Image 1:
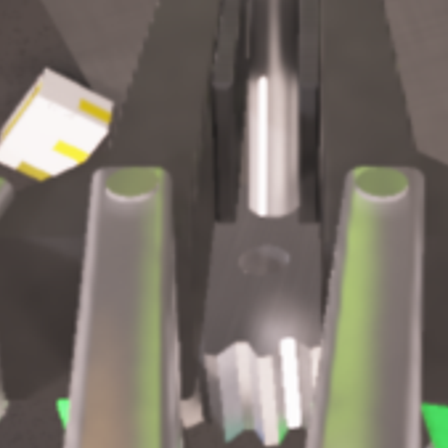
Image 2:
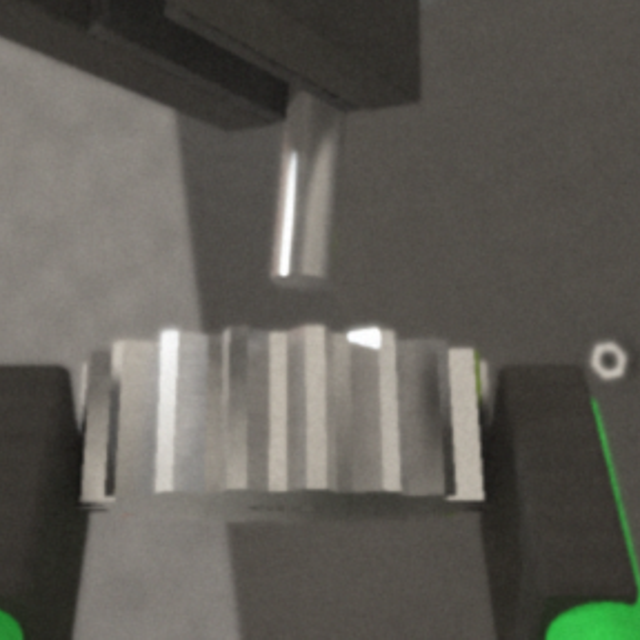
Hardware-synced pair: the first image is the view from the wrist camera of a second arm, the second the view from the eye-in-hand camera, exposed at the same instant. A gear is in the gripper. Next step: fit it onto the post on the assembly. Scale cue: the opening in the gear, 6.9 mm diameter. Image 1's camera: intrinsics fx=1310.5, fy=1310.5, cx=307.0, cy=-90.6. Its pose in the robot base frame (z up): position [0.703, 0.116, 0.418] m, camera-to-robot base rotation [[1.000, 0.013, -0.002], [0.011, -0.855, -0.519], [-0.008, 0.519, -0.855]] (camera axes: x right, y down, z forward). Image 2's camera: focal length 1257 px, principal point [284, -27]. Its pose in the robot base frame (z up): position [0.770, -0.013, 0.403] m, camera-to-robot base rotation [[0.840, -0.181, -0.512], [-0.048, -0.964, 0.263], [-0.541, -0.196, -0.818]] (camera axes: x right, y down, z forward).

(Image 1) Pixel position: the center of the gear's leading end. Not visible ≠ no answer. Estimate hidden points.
[264, 260]
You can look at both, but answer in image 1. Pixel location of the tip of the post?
[273, 203]
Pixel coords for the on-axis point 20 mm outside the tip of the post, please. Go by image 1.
[272, 331]
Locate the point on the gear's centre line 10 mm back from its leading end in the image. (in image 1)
[269, 321]
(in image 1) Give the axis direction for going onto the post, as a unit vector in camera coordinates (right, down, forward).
[0.01, -0.96, -0.29]
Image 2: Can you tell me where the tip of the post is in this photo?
[302, 282]
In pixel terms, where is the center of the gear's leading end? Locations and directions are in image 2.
[284, 367]
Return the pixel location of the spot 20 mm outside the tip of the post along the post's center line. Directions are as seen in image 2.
[285, 486]
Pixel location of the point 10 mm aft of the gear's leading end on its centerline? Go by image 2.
[284, 472]
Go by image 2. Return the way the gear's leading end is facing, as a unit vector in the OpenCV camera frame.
[0.00, -0.89, 0.46]
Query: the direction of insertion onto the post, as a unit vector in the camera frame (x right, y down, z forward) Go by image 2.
[0.09, -0.88, 0.46]
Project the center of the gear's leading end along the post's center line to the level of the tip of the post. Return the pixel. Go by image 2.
[292, 282]
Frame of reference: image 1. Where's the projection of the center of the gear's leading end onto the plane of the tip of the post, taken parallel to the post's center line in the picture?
[264, 203]
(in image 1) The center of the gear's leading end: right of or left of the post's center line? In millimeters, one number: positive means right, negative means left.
-1
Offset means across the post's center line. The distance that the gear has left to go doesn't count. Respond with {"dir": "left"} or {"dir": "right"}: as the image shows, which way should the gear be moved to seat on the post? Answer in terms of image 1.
{"dir": "right"}
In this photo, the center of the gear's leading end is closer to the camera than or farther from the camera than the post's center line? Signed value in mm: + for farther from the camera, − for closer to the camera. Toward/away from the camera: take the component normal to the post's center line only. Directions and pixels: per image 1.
0
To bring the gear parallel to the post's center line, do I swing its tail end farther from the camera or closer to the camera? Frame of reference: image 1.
Closer
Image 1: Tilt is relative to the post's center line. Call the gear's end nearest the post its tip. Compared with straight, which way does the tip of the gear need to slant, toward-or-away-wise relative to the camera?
Away from the camera
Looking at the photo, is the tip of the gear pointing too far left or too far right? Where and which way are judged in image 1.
It's pointing too far left.
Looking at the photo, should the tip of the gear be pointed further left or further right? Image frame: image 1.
It should be pointed further right.
